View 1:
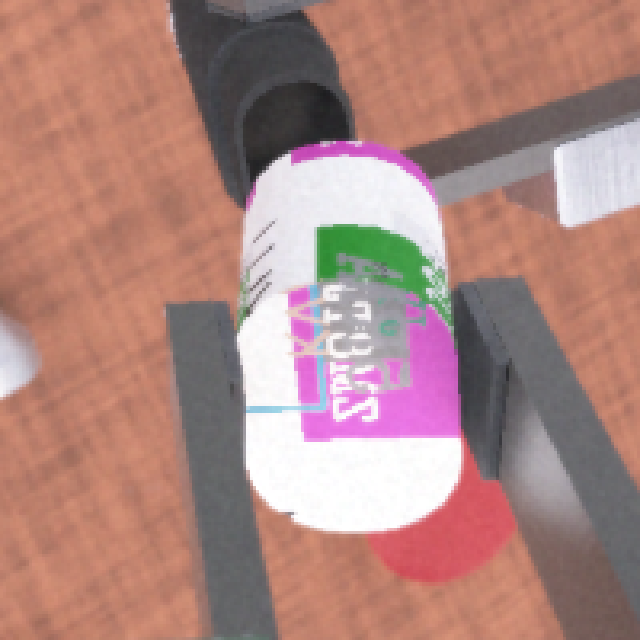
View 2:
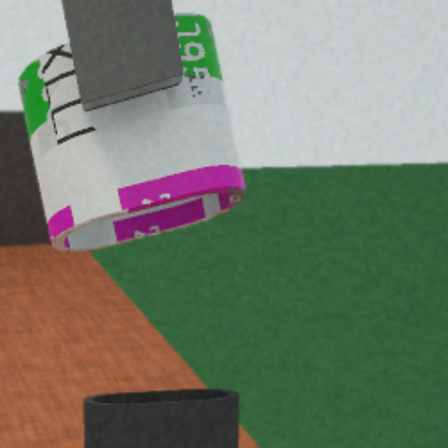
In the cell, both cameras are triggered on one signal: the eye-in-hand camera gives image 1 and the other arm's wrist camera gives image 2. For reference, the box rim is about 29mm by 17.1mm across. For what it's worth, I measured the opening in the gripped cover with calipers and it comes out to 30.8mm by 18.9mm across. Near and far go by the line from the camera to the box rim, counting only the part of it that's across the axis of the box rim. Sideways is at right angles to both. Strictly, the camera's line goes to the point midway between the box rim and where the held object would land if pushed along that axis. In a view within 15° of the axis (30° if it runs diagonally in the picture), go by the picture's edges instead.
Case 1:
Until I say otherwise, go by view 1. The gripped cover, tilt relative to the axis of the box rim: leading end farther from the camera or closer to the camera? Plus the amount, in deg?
closer, 6 deg

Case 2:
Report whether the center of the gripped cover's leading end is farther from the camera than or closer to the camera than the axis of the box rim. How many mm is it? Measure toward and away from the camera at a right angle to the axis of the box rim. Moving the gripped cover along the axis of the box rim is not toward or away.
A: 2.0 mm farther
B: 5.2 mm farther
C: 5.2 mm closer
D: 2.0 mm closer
A

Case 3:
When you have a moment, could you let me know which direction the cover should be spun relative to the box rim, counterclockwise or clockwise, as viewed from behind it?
Counterclockwise

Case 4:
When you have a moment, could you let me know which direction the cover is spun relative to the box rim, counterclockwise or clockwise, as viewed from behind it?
Clockwise

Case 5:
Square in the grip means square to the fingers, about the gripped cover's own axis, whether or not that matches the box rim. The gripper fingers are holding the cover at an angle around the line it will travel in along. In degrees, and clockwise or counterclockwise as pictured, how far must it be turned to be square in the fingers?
5 degrees, clockwise

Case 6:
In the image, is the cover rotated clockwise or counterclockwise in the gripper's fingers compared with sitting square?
counterclockwise

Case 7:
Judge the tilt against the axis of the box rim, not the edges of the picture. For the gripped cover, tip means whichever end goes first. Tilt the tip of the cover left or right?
Left

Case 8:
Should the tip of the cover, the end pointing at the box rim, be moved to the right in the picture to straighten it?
No
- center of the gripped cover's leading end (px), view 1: (344, 262)
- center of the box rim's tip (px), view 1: (300, 167)
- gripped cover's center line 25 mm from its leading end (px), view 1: (346, 386)
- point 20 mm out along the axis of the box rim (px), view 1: (325, 214)
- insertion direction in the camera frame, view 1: [0.06, -0.37, 0.93]
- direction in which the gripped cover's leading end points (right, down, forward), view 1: [0.20, -0.55, 0.81]
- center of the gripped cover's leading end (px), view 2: (146, 222)
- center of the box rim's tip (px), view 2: (159, 396)
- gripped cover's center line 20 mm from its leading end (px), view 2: (123, 113)
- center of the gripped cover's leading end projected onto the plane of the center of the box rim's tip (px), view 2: (148, 396)
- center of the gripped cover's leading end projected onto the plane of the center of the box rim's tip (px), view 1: (303, 180)

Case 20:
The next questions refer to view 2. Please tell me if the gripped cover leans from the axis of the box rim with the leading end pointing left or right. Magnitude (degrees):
right, 11 deg

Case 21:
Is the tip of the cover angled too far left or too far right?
Too far right
